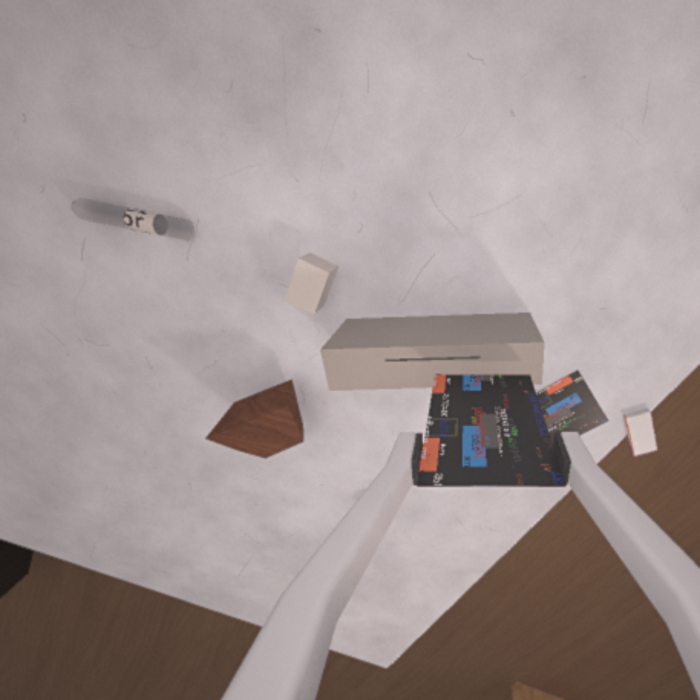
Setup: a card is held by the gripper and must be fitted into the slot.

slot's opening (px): (432, 359)
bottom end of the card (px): (482, 374)
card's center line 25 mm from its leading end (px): (484, 397)
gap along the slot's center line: 5.6 mm
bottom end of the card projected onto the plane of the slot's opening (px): (481, 370)
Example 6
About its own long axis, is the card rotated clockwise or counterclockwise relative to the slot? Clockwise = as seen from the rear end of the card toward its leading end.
clockwise
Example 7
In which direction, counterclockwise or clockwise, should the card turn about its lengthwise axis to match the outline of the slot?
counterclockwise
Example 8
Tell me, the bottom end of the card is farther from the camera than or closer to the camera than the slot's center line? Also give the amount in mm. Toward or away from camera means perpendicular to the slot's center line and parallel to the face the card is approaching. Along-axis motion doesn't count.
5.7 mm farther
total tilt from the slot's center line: 0.4°
